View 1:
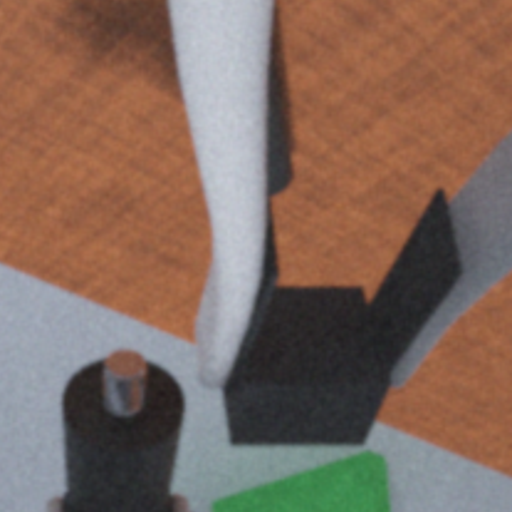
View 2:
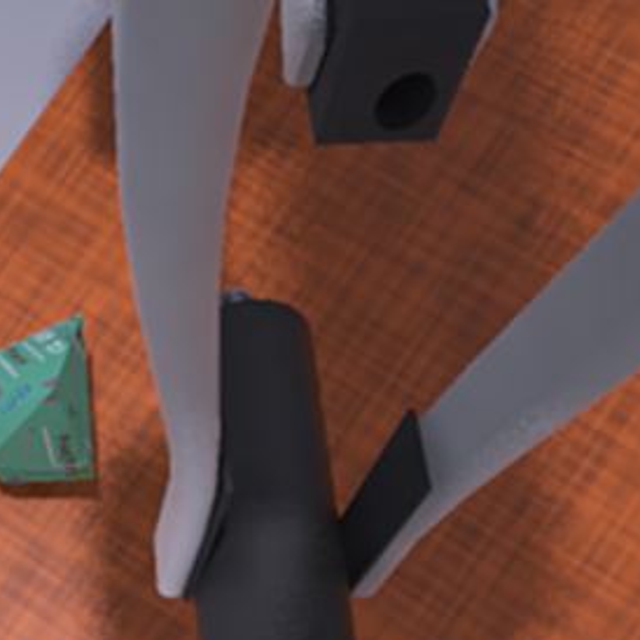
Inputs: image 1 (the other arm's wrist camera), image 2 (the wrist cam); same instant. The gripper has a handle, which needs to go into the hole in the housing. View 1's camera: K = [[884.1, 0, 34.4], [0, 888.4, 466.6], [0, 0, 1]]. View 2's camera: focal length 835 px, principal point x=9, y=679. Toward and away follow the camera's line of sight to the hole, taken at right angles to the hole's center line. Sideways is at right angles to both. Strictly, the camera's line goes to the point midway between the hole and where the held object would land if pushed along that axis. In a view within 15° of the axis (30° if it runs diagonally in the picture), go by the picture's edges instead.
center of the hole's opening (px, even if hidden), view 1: x=291, y=399
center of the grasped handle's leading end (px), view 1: x=125, y=362
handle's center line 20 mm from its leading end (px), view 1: x=121, y=429
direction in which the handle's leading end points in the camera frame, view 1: [-0.04, -0.60, -0.80]
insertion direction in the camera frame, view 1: [-0.02, -0.60, -0.80]
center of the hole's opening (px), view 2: x=405, y=102
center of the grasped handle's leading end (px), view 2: x=230, y=305
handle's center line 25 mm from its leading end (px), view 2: x=245, y=420
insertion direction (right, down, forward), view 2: [0.01, -0.93, 0.37]
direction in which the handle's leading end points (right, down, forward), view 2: [-0.01, -0.93, 0.37]
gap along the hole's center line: 16 mm
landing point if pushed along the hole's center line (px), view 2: x=222, y=237
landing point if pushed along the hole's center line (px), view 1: x=131, y=296
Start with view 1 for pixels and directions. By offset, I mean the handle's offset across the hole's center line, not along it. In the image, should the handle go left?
No
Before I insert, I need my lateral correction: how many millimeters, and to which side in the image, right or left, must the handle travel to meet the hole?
29 mm, right
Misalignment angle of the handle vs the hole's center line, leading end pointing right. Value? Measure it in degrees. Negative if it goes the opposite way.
-1
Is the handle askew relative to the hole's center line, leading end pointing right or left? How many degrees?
1° left
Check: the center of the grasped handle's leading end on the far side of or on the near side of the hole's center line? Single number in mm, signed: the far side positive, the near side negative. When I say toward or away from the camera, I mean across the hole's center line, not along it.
17
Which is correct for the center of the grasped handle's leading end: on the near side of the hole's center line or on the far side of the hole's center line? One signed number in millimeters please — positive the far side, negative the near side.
17
